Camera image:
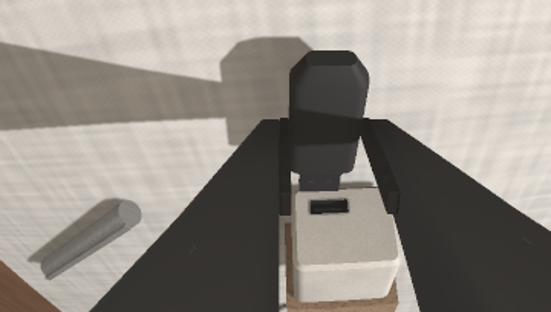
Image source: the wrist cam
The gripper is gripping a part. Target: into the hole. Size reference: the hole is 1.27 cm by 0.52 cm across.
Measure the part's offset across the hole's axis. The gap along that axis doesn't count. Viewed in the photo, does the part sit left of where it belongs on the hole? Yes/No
Yes
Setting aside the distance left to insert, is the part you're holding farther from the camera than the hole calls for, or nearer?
Nearer
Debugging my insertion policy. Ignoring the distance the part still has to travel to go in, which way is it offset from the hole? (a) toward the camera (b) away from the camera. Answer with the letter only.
a
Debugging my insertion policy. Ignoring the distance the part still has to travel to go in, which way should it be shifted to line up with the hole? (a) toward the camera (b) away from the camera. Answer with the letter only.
b
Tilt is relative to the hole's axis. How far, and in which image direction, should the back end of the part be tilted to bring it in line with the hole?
1.9° to the left
